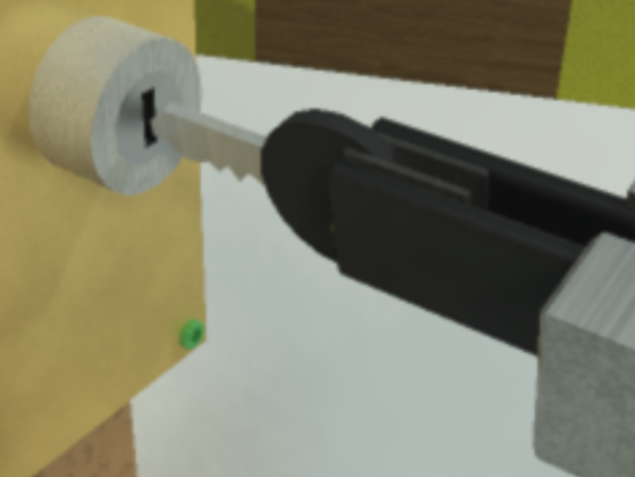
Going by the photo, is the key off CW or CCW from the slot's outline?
It's off 11.7° CCW.

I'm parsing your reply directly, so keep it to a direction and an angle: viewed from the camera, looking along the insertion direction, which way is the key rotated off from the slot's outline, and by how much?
counterclockwise 11.7°

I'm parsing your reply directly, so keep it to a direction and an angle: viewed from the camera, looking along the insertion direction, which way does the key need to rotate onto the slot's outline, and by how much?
clockwise 11.7°
